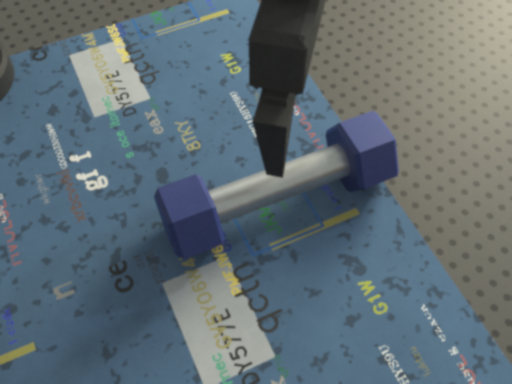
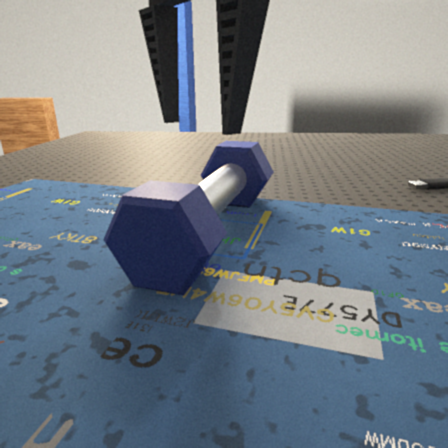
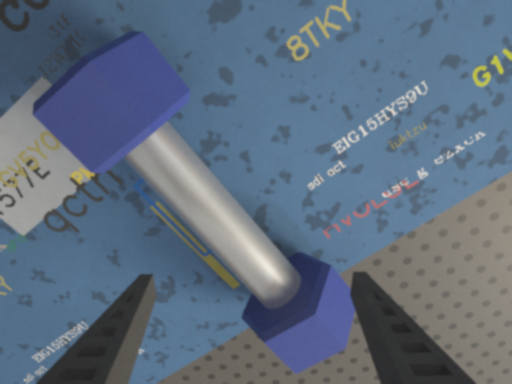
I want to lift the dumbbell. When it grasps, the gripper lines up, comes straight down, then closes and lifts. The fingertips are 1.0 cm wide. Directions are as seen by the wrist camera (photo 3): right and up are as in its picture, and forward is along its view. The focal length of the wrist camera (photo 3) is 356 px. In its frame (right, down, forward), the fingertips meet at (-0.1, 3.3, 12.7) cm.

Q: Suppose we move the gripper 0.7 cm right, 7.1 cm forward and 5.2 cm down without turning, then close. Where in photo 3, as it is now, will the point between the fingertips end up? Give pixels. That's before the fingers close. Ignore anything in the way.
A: (266, 345)

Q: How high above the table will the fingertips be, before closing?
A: 2.6 cm

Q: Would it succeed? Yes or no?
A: No

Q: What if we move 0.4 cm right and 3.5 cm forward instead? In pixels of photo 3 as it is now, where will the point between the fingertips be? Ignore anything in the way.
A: (261, 264)

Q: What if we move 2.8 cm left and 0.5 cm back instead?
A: (172, 288)

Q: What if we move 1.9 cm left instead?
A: (199, 284)
